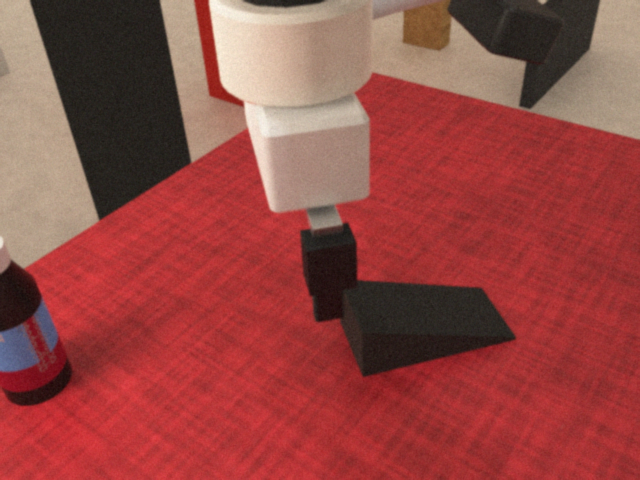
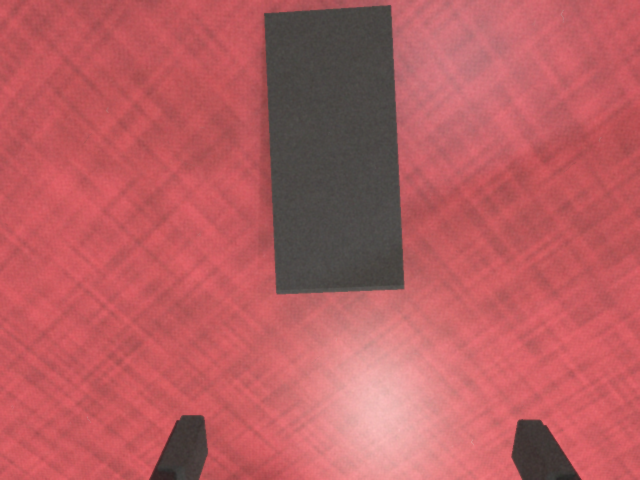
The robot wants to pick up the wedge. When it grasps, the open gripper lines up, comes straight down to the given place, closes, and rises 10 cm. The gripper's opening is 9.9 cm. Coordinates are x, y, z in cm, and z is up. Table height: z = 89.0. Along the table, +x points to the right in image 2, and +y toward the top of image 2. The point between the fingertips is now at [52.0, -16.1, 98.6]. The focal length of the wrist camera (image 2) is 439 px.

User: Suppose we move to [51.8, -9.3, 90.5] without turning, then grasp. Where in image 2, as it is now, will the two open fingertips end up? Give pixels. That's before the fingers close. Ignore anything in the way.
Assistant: [237, 180] and [458, 180]

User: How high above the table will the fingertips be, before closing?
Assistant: 1.5 cm

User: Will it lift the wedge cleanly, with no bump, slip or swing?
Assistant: Yes
